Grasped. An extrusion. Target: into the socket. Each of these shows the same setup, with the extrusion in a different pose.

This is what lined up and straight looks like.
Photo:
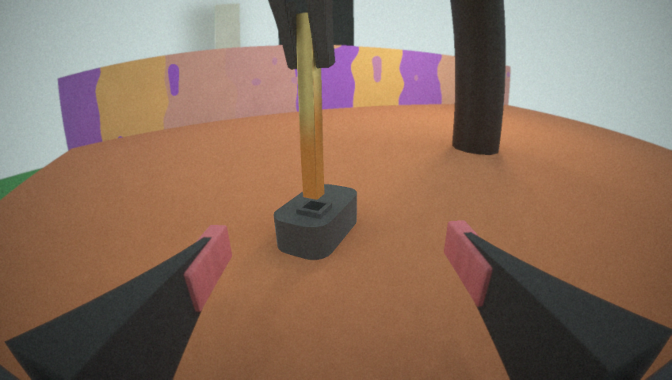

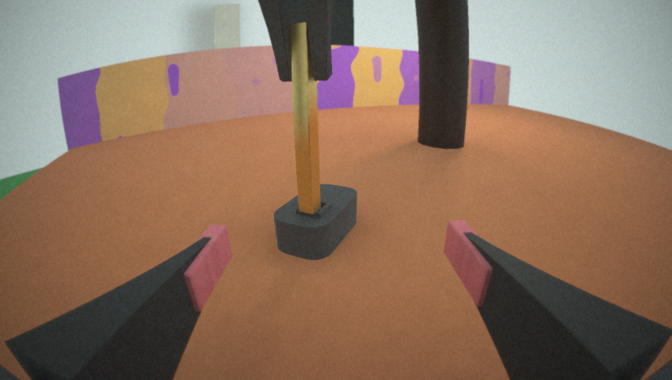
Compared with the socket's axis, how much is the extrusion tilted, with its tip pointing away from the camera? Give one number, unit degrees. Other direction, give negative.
0.0
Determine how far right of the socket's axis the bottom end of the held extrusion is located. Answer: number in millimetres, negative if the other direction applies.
-2.8
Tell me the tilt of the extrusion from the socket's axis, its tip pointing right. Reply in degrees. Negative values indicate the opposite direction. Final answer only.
0.0
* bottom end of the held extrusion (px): (310, 209)
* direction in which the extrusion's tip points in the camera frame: [0.01, 0.93, 0.37]

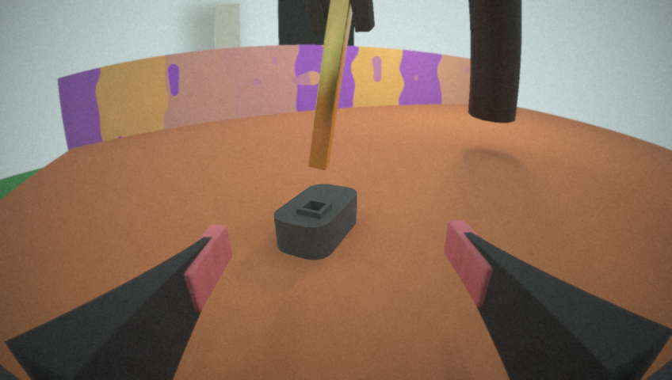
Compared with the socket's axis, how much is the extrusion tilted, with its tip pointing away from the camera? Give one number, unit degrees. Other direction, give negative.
8.5
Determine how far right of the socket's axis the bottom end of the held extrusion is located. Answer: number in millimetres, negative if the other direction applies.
3.8
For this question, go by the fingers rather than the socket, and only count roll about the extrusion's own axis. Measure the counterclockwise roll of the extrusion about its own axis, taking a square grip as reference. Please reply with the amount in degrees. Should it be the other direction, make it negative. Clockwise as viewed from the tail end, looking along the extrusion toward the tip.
10.6
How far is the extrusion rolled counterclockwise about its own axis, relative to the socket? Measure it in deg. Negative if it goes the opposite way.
10.9
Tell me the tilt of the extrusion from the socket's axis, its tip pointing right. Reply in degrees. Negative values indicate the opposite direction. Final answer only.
-8.2
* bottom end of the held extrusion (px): (319, 165)
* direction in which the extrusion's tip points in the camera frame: [-0.14, 0.86, 0.49]
